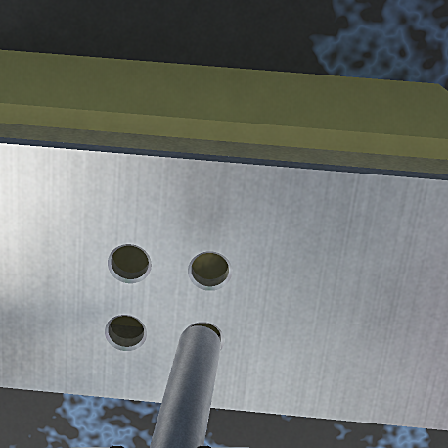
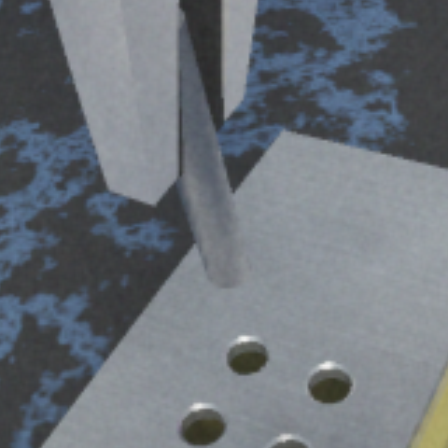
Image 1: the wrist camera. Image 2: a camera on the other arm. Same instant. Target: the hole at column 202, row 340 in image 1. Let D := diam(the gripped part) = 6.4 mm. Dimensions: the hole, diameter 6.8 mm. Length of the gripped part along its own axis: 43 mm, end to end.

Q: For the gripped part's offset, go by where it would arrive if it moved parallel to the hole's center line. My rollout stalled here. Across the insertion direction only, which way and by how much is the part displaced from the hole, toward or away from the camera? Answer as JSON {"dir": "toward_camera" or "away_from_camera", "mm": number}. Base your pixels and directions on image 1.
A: {"dir": "toward_camera", "mm": 13.4}
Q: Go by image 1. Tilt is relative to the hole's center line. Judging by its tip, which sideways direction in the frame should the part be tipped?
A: Left
